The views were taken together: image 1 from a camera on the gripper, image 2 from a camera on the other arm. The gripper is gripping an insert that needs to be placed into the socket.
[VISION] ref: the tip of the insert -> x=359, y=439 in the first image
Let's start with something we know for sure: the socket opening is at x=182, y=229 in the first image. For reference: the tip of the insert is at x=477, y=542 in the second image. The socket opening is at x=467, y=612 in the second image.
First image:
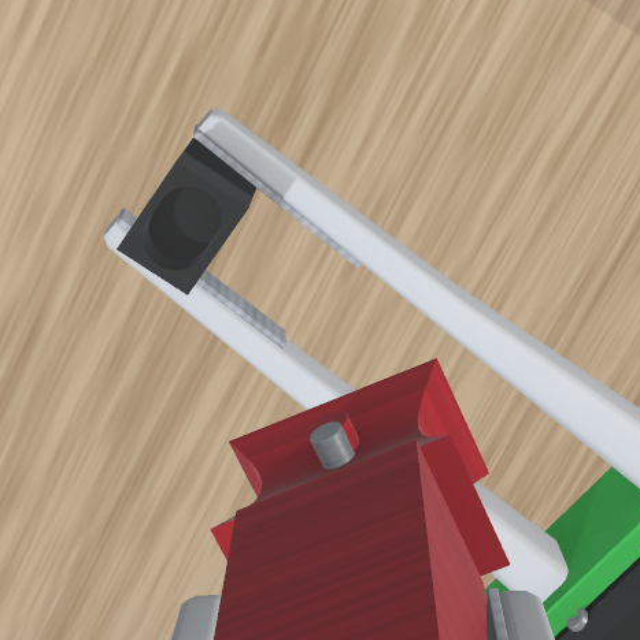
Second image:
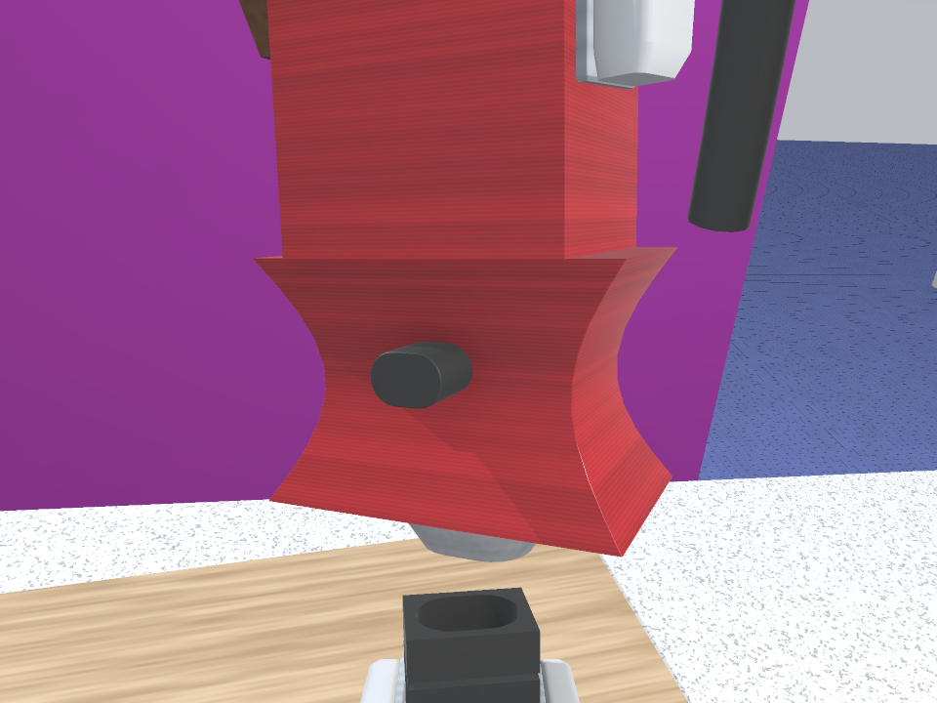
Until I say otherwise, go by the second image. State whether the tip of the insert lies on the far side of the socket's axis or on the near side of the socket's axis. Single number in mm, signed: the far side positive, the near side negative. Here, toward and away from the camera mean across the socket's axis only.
-40.7

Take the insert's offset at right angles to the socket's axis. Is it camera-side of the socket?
Yes.

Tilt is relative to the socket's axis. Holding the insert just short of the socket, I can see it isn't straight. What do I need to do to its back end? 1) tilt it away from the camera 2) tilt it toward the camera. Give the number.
1

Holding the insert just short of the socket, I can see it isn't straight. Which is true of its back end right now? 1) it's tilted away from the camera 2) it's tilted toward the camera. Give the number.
2

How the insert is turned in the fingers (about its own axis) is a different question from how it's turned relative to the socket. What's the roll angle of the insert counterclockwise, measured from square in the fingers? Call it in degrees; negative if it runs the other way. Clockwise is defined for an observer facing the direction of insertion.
23

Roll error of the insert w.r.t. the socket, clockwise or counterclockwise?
clockwise
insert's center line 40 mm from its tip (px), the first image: x=361, y=602
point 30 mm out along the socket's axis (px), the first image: x=149, y=287
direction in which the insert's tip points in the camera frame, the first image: [0.00, -0.25, 0.97]
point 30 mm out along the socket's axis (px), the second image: x=464, y=423
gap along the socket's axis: 27.3 mm
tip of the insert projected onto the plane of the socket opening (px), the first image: x=360, y=367

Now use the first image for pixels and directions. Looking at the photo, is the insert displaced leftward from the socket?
No

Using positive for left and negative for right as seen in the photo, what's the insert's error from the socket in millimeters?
-36.7 mm
